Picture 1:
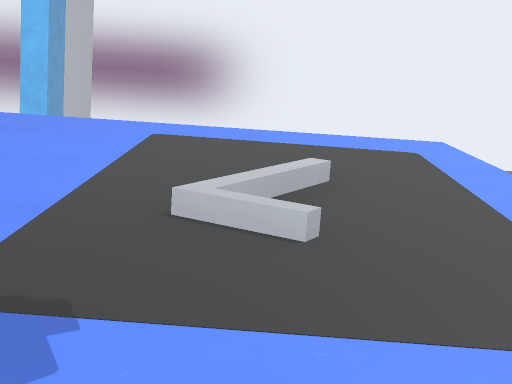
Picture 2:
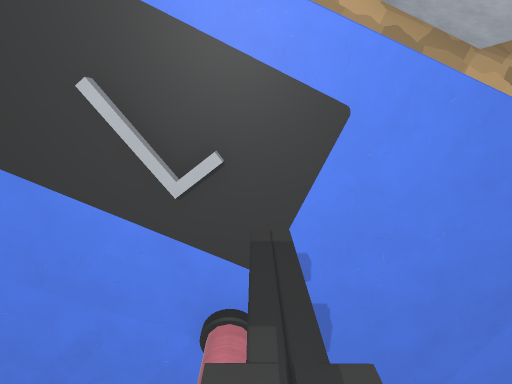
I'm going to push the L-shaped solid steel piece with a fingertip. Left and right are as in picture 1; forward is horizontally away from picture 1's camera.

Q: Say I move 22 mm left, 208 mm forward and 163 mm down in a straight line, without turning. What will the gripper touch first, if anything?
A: Nothing
